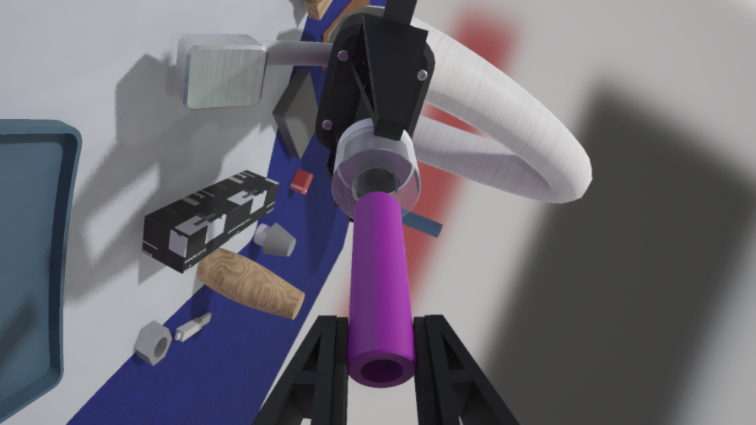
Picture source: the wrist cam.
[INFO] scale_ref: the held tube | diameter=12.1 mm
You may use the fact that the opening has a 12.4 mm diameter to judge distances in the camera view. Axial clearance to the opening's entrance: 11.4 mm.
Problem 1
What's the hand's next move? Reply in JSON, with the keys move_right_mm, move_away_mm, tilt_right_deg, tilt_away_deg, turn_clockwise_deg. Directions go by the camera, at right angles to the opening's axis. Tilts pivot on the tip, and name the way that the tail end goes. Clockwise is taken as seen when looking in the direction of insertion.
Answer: {"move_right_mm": -0.1, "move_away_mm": 0.0, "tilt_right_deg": 0, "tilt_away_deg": 0, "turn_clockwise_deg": 0}

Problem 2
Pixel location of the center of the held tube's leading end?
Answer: (377, 211)

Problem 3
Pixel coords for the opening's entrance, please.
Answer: (376, 188)

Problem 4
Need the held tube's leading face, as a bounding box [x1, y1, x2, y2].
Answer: [354, 191, 400, 229]

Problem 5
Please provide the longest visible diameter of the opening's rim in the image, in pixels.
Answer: 43 px

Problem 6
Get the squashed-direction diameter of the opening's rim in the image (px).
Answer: 37 px

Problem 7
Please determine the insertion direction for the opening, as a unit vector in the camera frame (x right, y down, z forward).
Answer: [-0.02, -0.57, 0.82]

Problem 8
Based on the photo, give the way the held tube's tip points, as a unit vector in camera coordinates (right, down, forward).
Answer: [-0.01, -0.57, 0.82]

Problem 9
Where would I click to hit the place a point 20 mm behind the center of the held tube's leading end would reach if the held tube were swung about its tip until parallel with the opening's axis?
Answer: (378, 262)

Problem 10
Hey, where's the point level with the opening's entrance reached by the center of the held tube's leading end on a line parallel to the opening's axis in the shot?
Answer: (376, 188)
